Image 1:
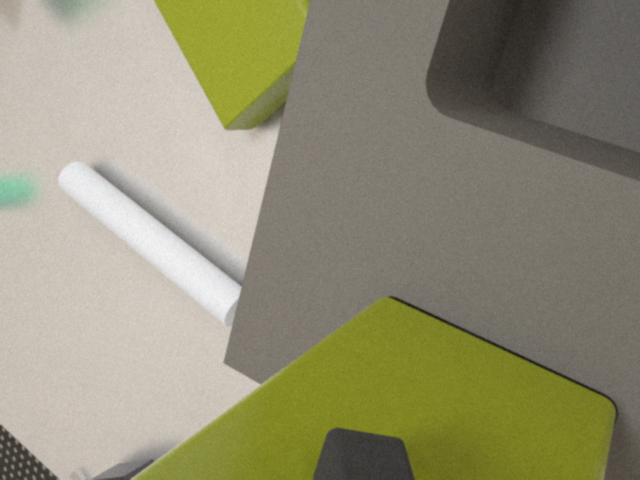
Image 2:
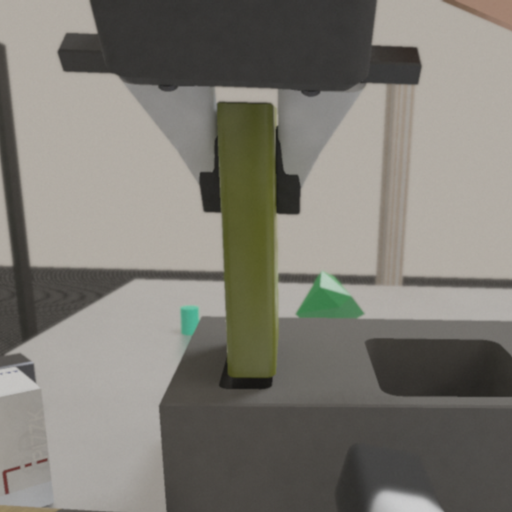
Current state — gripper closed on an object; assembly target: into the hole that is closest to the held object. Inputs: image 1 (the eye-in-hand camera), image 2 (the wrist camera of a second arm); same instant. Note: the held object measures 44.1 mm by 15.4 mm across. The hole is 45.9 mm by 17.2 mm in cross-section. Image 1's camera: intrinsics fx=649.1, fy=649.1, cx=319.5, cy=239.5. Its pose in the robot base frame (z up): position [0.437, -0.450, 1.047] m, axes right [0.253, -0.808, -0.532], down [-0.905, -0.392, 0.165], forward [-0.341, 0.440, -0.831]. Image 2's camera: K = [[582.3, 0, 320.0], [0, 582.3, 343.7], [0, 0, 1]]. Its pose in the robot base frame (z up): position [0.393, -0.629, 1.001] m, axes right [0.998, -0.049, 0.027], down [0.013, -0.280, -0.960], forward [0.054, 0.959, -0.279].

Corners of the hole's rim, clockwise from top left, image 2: (231,339), (275,340), (271,389), (217,389)
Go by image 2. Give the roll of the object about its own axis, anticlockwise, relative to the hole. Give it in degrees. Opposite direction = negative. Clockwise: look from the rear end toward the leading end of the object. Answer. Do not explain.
0
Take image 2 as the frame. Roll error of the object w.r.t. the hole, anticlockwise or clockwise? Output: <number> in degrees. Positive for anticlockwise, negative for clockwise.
0
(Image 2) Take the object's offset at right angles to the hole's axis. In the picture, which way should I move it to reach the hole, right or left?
left
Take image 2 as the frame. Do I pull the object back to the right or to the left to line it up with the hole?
left
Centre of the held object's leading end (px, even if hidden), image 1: (476,380)
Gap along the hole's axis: 0.004 m
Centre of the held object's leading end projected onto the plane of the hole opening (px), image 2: (255,362)
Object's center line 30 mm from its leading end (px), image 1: (419,465)
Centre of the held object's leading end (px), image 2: (255,352)
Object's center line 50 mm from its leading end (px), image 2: (252,208)
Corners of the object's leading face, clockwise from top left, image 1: (381,295), (616,404), (581,473), (360,359)
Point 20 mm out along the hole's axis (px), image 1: (444,430)
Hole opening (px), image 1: (478,382)
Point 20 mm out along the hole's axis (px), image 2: (249,308)
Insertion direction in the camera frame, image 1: [0.47, -0.19, 0.86]
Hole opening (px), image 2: (249,362)
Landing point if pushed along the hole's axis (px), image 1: (482,372)
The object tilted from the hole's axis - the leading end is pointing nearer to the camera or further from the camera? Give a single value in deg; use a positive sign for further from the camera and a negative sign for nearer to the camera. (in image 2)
0
